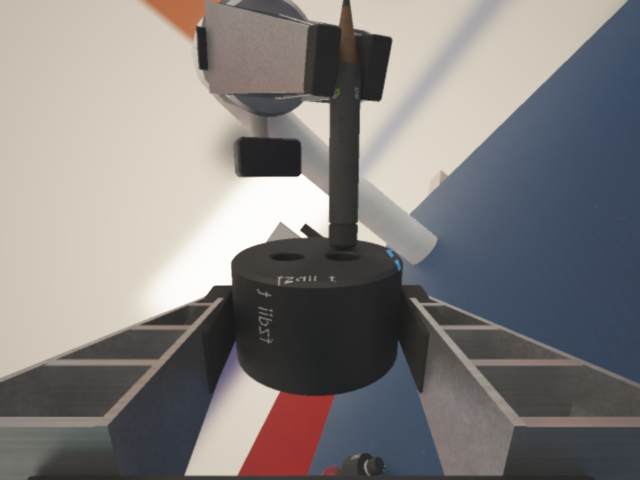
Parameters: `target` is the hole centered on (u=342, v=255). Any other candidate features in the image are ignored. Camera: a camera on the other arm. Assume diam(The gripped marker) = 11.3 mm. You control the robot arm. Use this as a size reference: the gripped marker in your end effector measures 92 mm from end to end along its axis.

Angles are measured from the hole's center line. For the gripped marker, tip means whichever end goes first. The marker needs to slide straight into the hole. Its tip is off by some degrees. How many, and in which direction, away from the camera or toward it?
7 degrees, toward the camera.
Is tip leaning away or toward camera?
toward
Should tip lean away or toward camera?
away
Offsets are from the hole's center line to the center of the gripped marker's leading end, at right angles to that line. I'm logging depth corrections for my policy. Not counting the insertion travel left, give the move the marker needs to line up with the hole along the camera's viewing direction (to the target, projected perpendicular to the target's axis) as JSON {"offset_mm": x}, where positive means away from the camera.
{"offset_mm": -12}
